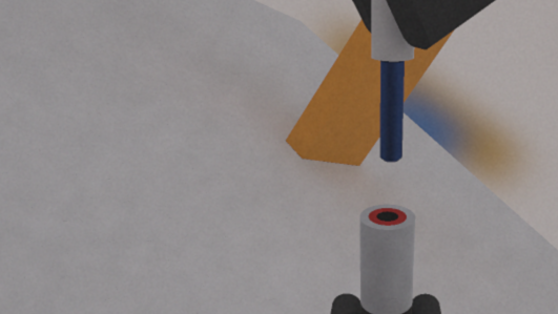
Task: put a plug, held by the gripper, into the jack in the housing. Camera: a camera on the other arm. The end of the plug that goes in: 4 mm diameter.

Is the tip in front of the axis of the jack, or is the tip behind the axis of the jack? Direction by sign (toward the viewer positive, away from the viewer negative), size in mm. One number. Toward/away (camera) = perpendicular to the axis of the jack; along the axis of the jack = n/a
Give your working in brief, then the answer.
Tip at x=390, y=159, jack at x=387, y=216
Gap along the axis ≈ 11.9 mm
Pushed straight in, it lands at x=390, y=219
Its miss has a component of 2.7 px toward the viewer
Scale that way ≈ 2.45 px/mm
Offset = 2.7 / 2.45 = 1.1 mm
=> 1.1
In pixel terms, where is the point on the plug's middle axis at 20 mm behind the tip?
x=392, y=44
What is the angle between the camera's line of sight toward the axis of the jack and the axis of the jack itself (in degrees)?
63 degrees
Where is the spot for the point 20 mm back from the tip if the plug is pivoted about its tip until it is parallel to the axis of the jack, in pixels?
x=392, y=44
